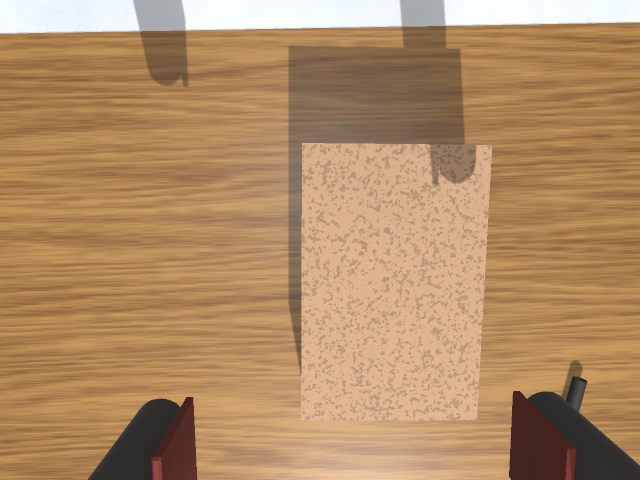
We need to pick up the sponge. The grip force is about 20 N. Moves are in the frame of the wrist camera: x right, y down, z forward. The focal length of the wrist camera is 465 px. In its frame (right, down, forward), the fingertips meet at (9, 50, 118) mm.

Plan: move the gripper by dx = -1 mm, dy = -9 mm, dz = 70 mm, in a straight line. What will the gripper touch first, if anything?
The sponge

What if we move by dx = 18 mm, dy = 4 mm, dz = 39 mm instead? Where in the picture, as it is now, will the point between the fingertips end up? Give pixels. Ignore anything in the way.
(397, 398)

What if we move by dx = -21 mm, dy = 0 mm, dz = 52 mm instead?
(286, 376)

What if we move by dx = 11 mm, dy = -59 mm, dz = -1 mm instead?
(397, 202)

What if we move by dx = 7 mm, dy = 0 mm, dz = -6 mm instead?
(385, 448)

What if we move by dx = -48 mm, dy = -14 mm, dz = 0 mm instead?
(165, 381)

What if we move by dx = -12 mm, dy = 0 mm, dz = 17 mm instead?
(306, 412)
